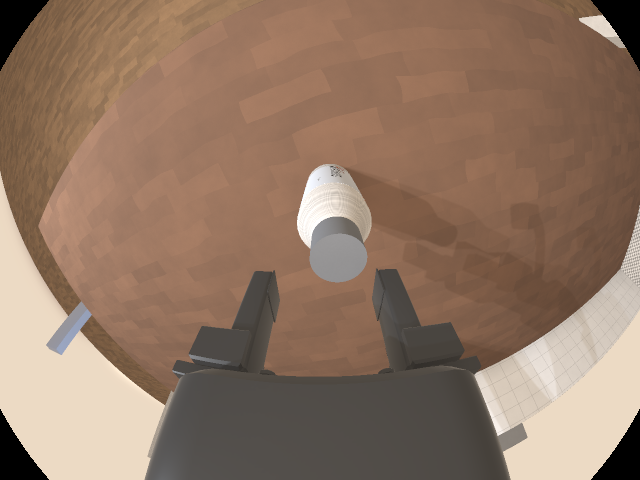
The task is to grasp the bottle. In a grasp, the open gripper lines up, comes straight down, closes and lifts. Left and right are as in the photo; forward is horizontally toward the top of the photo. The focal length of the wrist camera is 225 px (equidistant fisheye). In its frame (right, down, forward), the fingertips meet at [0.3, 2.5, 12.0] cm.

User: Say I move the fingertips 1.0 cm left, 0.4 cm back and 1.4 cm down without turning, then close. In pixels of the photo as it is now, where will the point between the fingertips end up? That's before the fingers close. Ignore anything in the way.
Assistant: [309, 275]

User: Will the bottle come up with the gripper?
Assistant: No
